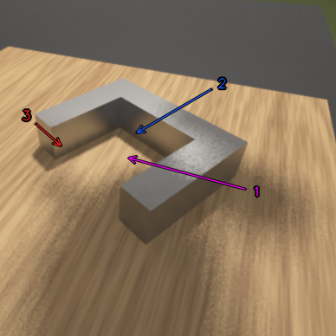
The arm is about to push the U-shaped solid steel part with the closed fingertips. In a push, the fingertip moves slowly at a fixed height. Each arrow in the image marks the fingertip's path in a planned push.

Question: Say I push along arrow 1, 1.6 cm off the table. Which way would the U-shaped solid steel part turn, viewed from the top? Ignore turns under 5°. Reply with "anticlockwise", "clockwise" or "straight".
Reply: clockwise
